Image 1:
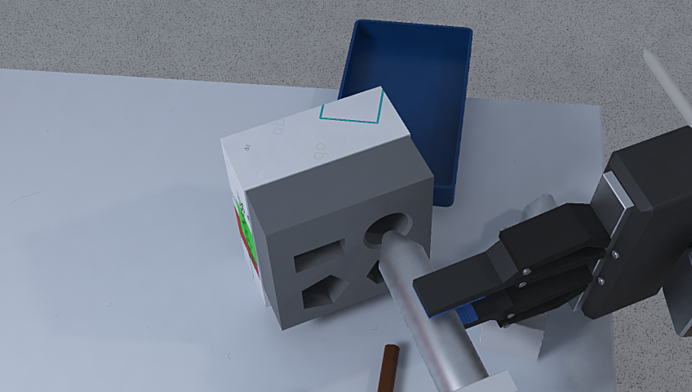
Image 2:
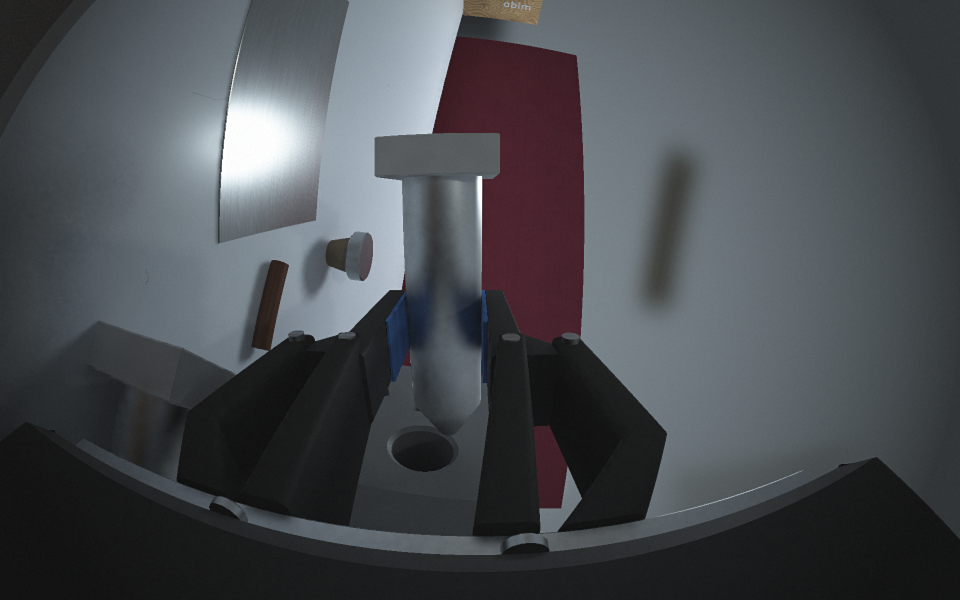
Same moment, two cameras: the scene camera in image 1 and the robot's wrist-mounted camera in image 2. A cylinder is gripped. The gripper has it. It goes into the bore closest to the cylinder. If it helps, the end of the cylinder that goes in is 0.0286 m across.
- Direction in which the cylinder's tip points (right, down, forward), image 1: [-0.38, -0.79, 0.48]
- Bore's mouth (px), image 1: (388, 231)
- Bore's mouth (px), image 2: (422, 447)
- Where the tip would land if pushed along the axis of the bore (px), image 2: (447, 445)
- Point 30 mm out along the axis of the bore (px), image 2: (426, 393)
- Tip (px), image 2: (448, 429)
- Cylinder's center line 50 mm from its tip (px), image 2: (444, 327)
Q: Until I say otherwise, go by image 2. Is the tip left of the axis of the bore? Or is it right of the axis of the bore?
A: Right
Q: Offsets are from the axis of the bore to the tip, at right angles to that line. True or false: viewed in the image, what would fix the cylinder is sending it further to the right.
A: False
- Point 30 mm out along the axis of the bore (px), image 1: (408, 268)
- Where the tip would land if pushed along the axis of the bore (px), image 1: (382, 222)
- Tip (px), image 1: (389, 234)
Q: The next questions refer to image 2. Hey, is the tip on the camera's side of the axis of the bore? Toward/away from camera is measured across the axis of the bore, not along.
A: No
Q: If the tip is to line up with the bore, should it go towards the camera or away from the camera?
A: Towards
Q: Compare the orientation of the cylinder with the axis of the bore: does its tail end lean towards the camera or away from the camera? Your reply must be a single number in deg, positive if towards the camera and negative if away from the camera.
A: 0
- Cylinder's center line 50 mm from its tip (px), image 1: (424, 305)
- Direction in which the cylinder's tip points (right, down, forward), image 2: [0.00, 0.96, 0.28]
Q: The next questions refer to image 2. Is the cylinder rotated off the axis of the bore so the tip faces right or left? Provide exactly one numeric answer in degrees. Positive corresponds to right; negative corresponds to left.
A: 7
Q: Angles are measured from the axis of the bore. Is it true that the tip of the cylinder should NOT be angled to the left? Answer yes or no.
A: no
